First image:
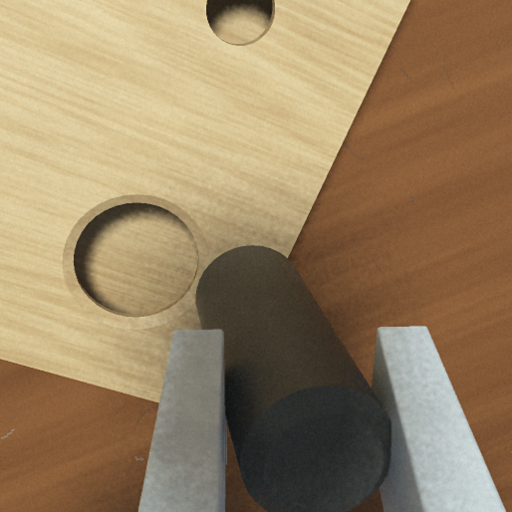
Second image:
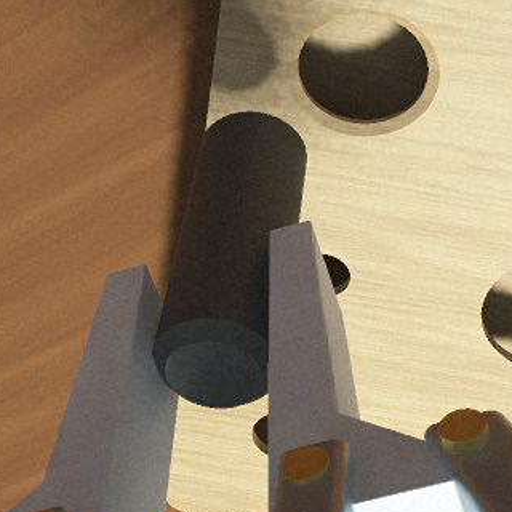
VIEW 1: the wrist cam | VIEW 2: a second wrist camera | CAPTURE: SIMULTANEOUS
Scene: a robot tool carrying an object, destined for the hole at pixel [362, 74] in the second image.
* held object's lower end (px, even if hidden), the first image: (247, 291)
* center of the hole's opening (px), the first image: (137, 264)
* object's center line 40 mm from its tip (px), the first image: (309, 434)
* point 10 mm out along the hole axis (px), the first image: (139, 289)
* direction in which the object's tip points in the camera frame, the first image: [-0.16, -0.36, 0.92]
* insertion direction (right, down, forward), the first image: [-0.15, -0.40, 0.91]
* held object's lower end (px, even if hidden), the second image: (255, 146)
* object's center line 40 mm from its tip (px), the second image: (220, 339)
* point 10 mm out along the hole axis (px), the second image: (359, 109)
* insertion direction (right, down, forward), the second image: [0.11, -0.56, 0.82]
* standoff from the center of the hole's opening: 14.3 mm
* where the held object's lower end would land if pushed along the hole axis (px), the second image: (265, 94)
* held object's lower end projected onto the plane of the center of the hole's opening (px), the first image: (233, 255)
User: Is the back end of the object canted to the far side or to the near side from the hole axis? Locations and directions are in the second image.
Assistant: far side
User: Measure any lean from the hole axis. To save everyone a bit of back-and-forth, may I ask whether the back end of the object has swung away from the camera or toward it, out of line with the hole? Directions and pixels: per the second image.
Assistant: Away
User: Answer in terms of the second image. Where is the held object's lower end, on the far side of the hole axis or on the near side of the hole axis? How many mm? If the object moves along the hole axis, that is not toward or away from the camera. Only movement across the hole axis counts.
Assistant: far side, 6.6 mm
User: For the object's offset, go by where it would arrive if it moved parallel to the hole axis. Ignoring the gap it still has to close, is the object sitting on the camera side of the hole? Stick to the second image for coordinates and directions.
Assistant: No
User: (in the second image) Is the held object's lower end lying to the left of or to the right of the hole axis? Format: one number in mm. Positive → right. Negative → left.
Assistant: -15.2
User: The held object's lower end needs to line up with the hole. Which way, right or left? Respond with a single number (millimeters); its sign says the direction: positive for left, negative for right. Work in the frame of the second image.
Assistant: -15.2
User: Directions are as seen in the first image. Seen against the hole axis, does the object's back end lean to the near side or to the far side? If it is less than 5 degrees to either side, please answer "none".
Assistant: none
